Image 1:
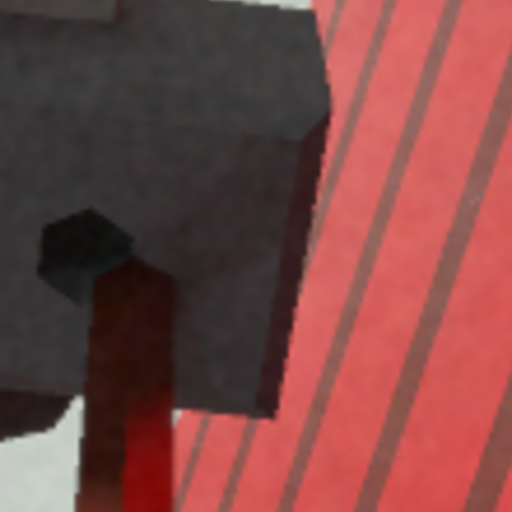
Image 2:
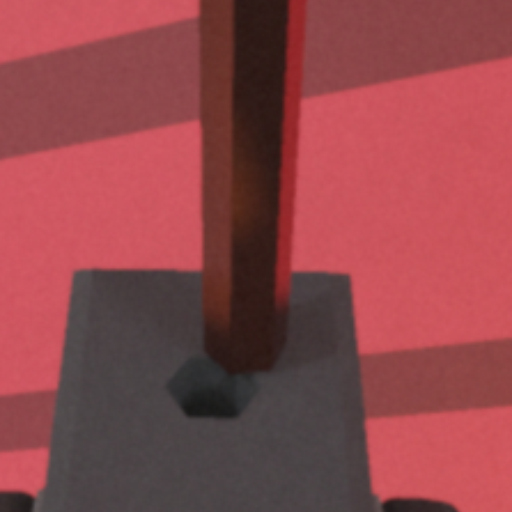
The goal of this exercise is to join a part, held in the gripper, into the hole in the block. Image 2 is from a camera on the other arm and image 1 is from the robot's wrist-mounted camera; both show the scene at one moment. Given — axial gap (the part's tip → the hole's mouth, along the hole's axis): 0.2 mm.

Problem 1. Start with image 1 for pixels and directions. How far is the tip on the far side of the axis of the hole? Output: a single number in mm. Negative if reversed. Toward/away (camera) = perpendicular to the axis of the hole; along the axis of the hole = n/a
2.4
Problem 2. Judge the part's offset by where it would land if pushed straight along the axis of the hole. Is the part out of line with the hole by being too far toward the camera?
No
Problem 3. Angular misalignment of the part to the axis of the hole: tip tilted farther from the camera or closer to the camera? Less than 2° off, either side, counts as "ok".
ok
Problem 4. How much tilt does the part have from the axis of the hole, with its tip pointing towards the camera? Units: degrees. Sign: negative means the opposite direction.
-1
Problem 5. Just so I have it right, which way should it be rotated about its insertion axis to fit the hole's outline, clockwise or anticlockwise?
Clockwise
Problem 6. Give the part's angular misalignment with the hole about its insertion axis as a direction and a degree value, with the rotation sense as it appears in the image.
anticlockwise 8 deg
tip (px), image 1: (134, 298)
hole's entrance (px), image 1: (85, 257)
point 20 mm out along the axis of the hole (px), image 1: (74, 403)
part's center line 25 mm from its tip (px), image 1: (127, 485)
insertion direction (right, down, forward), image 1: [0.01, -0.58, 0.81]
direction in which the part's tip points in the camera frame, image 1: [0.01, -0.57, 0.82]
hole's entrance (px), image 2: (212, 387)
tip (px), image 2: (245, 350)
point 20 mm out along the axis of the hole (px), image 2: (217, 139)
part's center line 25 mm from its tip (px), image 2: (252, 26)
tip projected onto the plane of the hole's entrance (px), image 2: (244, 352)
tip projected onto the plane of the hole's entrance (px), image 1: (134, 296)
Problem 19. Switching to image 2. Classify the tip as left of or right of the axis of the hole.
right
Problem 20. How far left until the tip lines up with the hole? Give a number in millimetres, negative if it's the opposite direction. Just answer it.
2.1
